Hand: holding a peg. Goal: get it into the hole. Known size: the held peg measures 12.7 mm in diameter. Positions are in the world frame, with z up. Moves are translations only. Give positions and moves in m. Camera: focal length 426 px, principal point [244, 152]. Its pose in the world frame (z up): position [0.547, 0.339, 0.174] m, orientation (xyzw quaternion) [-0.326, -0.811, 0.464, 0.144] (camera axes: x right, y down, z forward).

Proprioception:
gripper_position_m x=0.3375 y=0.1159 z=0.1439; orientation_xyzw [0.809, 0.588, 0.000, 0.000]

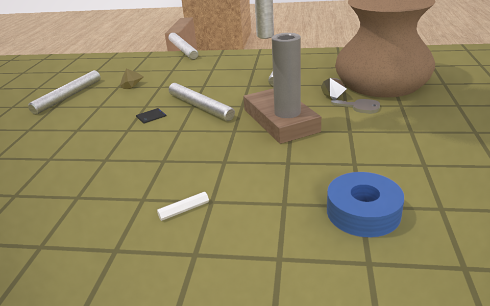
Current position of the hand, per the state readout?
x=0.3375 y=0.1159 z=0.1439
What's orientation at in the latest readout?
[0.809, 0.588, 0.000, 0.000]
